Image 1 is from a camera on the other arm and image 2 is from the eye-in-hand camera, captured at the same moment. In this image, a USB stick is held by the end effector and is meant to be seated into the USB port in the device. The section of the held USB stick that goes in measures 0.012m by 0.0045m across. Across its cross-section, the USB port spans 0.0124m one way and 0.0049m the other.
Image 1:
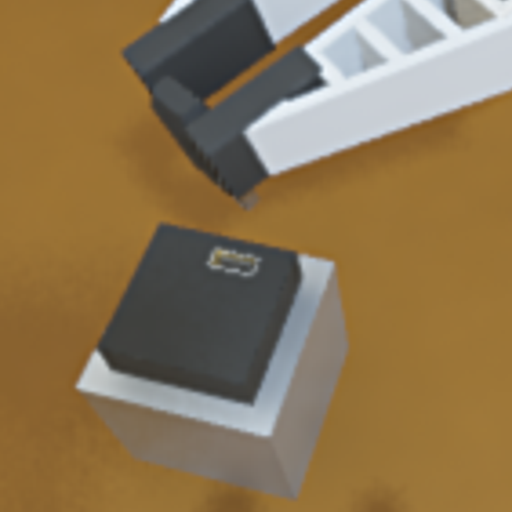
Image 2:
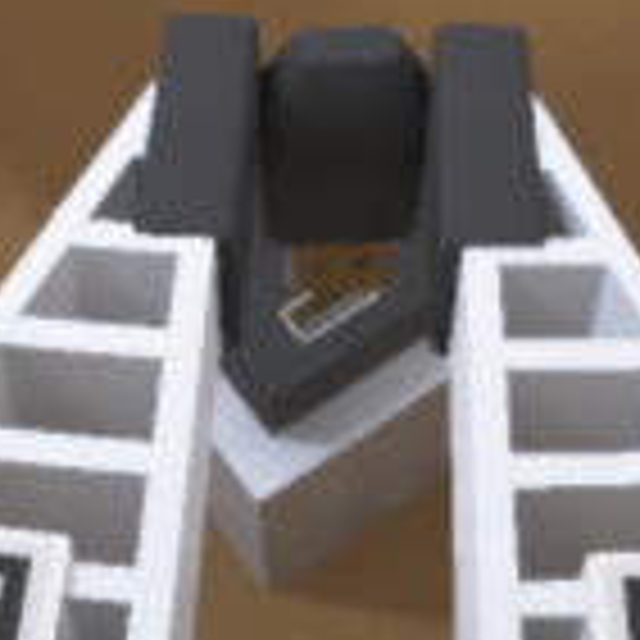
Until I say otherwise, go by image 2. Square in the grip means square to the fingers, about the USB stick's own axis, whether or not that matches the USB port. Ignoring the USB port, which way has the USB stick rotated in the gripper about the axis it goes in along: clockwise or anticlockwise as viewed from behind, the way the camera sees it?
anticlockwise
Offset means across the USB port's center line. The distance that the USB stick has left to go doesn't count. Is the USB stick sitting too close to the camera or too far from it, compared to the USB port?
Too close
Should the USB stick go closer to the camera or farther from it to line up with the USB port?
Farther
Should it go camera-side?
No.
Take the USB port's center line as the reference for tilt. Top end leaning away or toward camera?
away
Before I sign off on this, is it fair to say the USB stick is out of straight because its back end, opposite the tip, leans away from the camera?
Yes
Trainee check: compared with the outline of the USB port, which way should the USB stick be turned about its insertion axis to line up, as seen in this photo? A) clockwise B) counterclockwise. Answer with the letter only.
B
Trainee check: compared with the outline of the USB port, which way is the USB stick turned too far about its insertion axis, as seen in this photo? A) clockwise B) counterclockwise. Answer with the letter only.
A
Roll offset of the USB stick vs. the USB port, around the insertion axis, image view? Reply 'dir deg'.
cw 30
